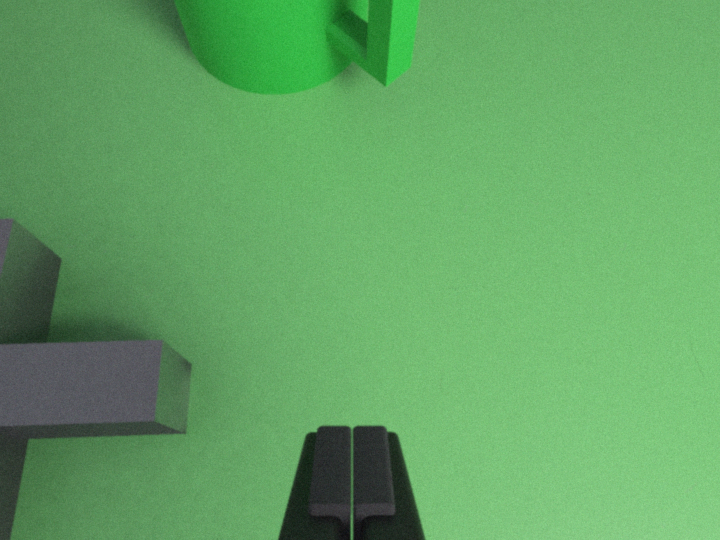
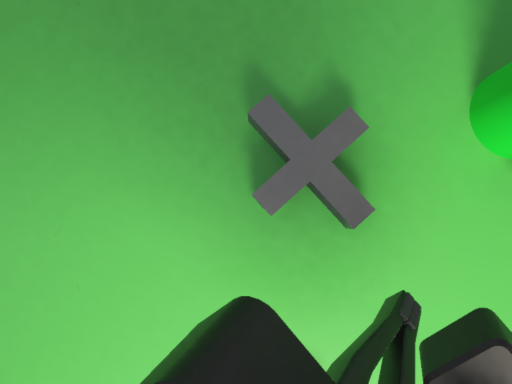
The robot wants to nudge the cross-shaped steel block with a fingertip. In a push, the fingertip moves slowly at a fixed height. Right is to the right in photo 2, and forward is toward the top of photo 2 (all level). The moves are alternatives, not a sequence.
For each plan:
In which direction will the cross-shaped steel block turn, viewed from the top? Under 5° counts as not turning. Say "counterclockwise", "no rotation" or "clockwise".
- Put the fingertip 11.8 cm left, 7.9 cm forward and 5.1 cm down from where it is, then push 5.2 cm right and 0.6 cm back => counterclockwise
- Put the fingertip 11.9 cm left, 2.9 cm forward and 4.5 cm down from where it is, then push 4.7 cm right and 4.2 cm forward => no rotation
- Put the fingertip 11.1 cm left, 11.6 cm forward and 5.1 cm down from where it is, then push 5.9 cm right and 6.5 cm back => counterclockwise
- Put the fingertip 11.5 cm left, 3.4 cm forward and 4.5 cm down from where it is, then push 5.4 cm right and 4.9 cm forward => no rotation
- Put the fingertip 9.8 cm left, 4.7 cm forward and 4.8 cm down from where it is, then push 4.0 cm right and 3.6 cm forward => no rotation
